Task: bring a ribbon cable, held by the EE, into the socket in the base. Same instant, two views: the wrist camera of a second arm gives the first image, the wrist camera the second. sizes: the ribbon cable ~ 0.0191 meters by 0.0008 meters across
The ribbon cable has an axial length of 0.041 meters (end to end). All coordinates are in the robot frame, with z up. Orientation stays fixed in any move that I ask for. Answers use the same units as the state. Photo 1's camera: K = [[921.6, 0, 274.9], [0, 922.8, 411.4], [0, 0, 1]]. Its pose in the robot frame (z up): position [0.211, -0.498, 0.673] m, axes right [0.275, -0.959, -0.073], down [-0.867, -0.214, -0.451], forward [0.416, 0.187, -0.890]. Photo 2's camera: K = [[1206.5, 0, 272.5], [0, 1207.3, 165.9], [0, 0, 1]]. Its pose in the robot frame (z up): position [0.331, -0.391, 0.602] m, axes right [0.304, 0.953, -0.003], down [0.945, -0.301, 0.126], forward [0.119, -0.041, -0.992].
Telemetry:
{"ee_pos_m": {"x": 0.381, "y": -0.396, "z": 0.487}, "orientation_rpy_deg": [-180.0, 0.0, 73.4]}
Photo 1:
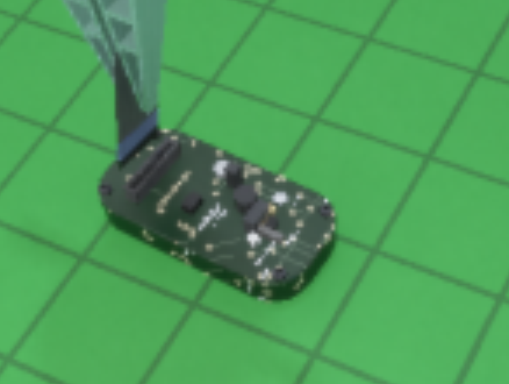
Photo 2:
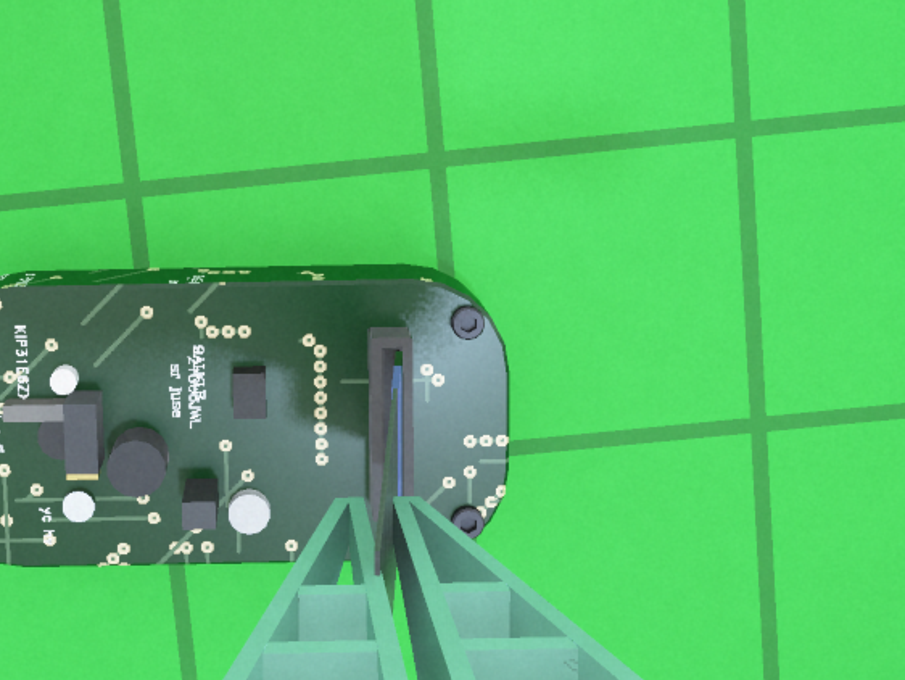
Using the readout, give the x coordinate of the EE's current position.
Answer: 0.381
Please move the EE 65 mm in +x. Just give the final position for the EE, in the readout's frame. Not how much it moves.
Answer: {"x": 0.446, "y": -0.396, "z": 0.487}
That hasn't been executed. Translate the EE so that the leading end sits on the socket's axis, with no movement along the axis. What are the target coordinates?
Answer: {"x": 0.384, "y": -0.397, "z": 0.487}
